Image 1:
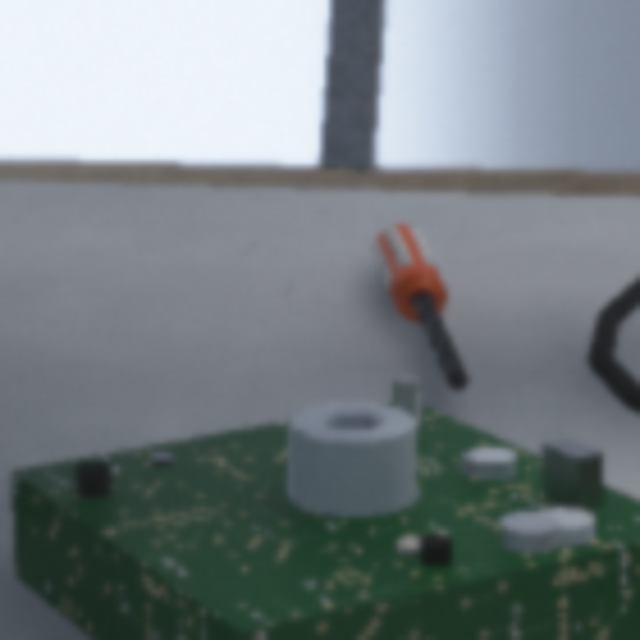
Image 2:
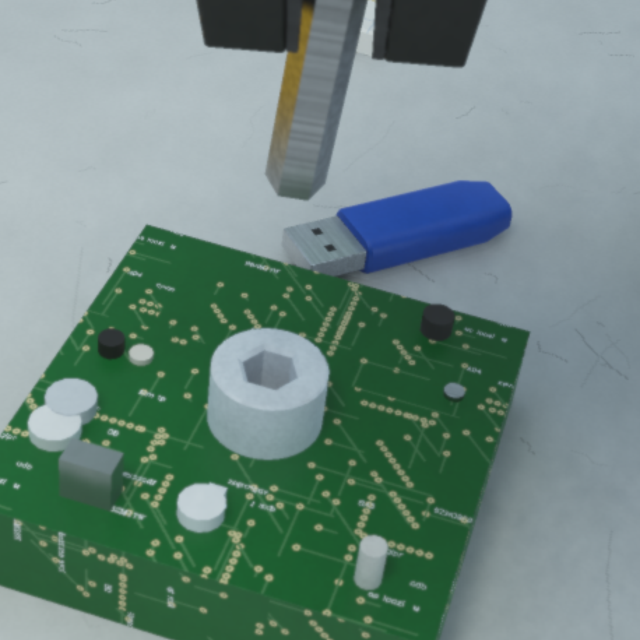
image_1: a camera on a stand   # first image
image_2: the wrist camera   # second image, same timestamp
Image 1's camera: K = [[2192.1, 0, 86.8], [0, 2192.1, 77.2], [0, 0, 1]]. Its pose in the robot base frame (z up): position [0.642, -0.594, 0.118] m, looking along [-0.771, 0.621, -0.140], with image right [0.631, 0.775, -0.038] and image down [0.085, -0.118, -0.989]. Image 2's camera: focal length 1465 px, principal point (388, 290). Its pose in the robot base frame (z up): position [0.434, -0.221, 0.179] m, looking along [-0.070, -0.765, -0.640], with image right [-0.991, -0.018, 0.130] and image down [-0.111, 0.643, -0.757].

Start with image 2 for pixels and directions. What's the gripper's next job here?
Tilt the grasped Allen key's rear end 4 deg to the left and 11 deg away from the viewer, pivoting on its lower end. Roll it 15 deg clockwise, as seen from its rear end. Shift the grasped Allen key 0.6 mm to the left and 0.8 mm away from the viewer. Then push it straight in.
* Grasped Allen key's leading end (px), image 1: (346, 169)
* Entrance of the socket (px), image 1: (351, 419)
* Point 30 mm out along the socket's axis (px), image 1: (346, 207)
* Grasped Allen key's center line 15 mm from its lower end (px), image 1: (354, 60)
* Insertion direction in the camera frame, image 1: [0.04, 0.99, 0.14]
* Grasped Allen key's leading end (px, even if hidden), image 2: (294, 181)
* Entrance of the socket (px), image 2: (270, 366)
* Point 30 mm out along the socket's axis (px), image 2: (287, 207)
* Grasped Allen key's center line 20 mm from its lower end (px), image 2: (317, 73)
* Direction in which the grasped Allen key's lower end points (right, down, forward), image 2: [-0.19, 0.61, 0.77]
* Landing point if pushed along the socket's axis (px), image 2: (273, 370)
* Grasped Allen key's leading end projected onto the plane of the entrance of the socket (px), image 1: (352, 417)
